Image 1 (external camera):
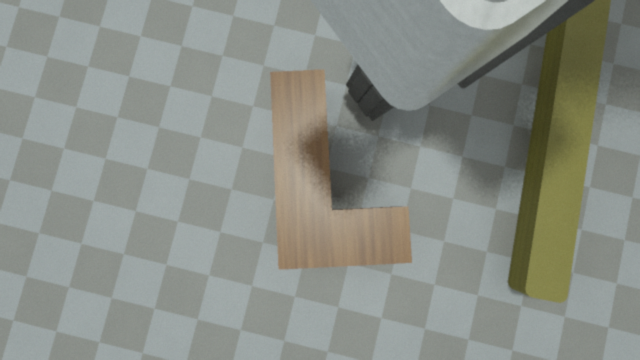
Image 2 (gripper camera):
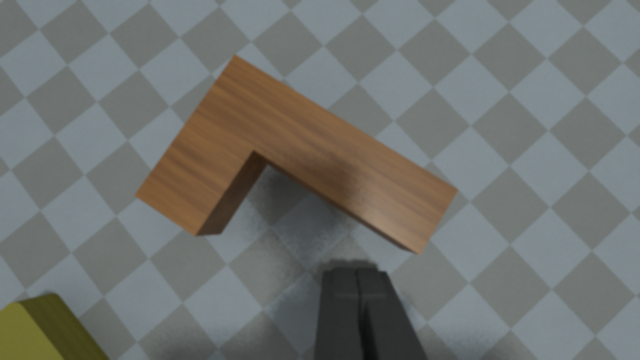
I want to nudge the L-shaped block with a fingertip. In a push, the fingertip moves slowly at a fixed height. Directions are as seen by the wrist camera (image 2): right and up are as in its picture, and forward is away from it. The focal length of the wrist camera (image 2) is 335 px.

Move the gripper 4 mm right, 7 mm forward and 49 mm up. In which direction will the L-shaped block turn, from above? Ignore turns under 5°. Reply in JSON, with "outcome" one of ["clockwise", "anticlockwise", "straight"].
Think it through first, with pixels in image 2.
The push goes from (354, 301) to (362, 165).
In image 2, it goes mostly up.
The center of mass is at (291, 163).
The push's line passes right of the center of mass.
Pushing up, right of the center of mass, turns it counterclockwise.
Answer: {"outcome": "anticlockwise"}
